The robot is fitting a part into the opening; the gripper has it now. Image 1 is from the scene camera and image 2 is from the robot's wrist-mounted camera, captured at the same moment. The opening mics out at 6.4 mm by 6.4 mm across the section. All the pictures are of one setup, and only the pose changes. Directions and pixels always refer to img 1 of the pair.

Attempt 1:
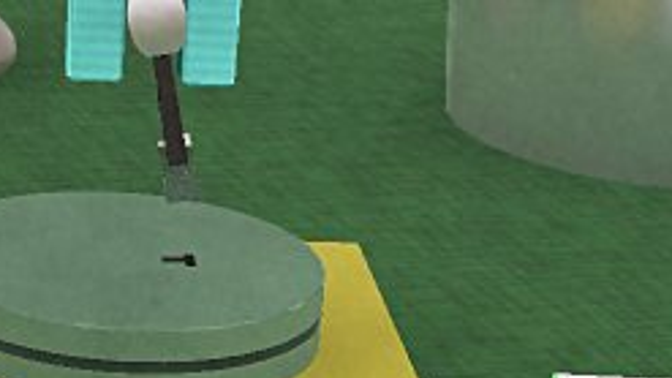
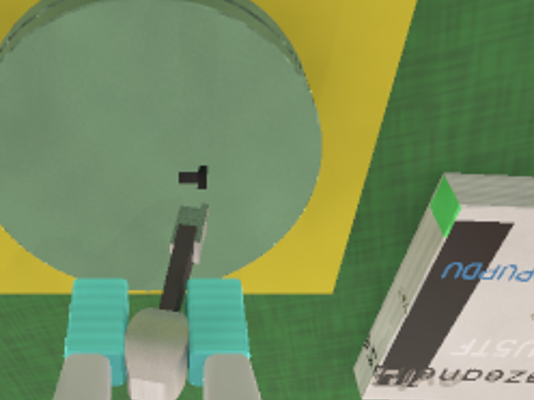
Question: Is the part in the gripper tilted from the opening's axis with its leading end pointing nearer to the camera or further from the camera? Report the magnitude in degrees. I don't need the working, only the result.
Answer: Further, 5.2°
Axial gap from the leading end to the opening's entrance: 12.0 mm

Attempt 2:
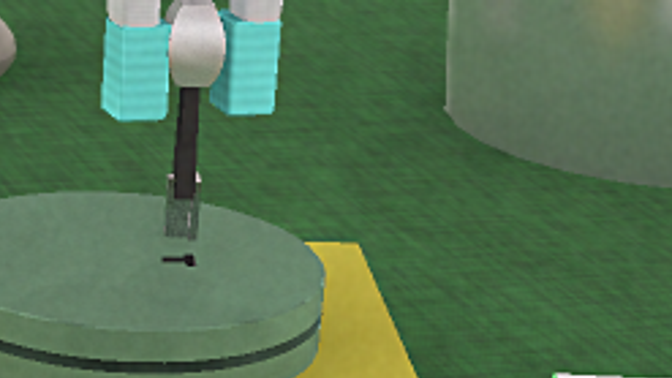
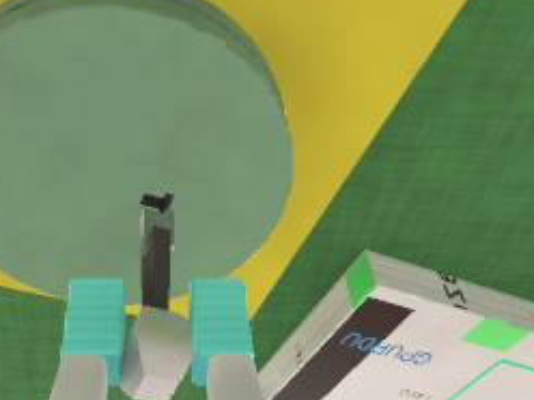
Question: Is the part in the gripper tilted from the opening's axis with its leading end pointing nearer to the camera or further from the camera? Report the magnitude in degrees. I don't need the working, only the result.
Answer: Nearer, 0.4°
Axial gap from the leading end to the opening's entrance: 4.8 mm

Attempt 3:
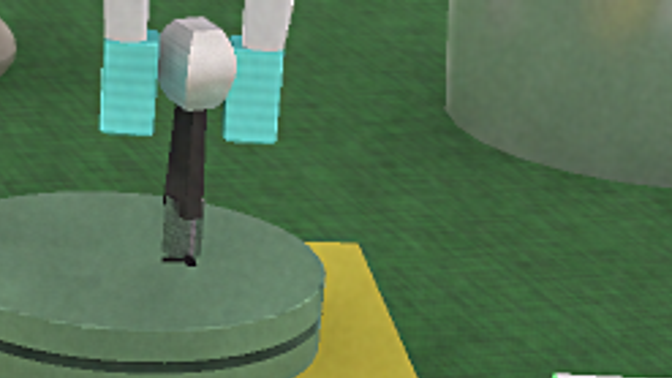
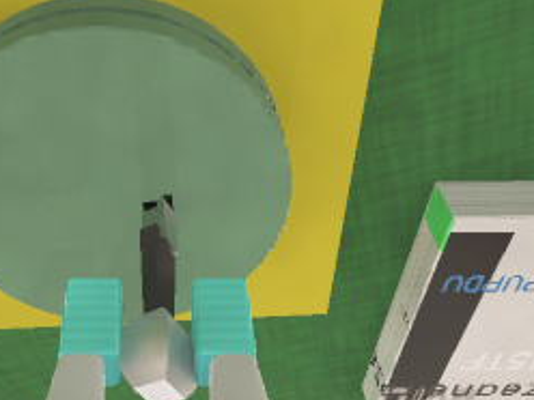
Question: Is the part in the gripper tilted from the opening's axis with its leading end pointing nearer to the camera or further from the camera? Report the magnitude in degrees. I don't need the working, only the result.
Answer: Further, 3.5°
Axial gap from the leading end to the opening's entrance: 1.4 mm
